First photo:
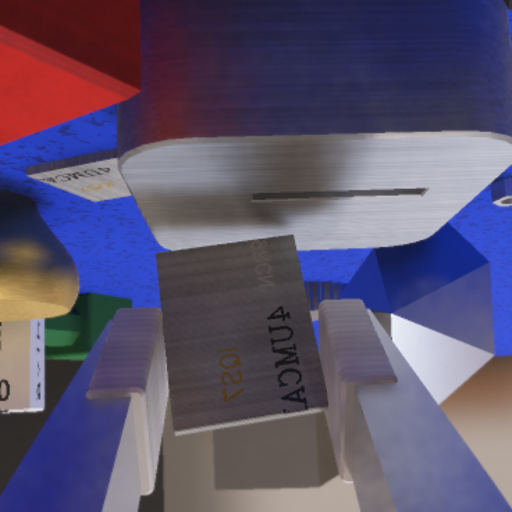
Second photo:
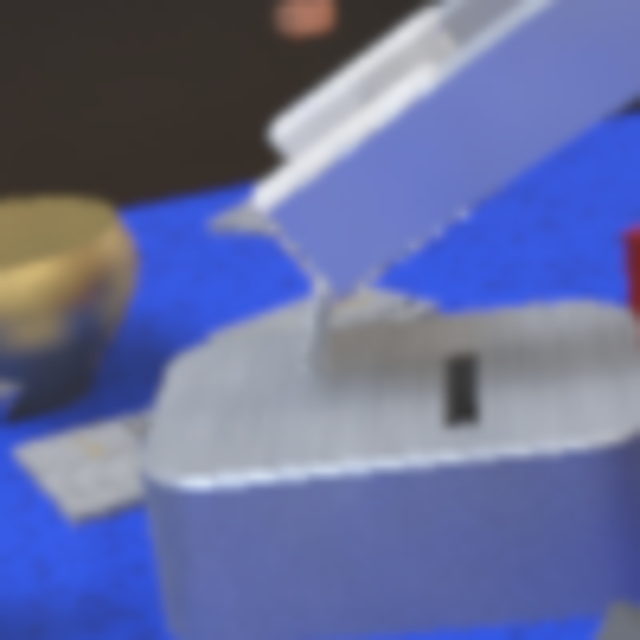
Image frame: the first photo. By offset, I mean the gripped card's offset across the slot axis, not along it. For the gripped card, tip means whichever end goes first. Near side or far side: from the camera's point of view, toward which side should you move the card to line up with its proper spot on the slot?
Near side

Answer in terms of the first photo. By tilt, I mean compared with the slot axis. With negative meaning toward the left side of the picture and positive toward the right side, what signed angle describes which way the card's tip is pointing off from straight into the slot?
-7°

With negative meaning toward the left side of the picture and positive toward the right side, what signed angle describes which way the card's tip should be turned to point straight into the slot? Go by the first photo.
+7°

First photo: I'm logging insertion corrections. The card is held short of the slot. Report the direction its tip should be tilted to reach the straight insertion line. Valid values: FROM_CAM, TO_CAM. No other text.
TO_CAM

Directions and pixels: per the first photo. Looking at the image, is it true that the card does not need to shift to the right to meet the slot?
No

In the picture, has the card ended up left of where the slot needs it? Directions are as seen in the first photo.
Yes

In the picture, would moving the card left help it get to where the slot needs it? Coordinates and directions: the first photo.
No
